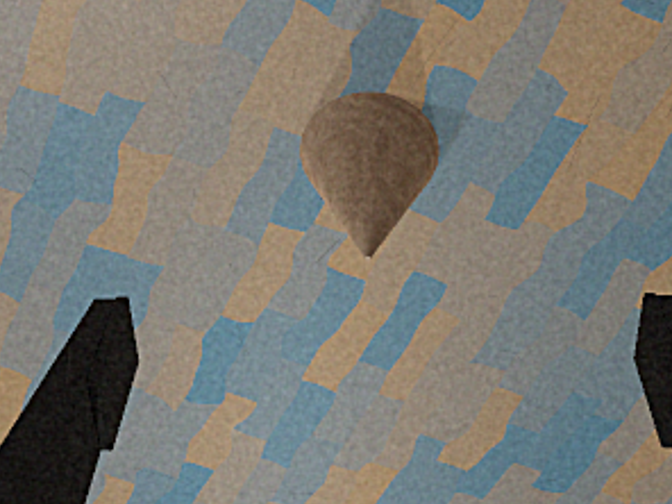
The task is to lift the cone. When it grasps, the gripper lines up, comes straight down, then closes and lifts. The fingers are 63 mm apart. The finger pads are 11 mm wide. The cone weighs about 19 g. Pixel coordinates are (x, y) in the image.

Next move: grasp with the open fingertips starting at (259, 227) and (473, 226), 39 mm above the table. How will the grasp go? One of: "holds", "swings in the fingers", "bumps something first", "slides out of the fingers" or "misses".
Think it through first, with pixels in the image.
Way in: clear.
The fingers overlap it by 15 mm from their tips.
Width at the pads: 13 mm
Once gripped, the pads press on it about 20° from head-on.
Weight: about 19 g
Center of mass: (369, 176), 1 mm horizontally from the middle of where it's gripped
The pads can hold that.
Answer: holds
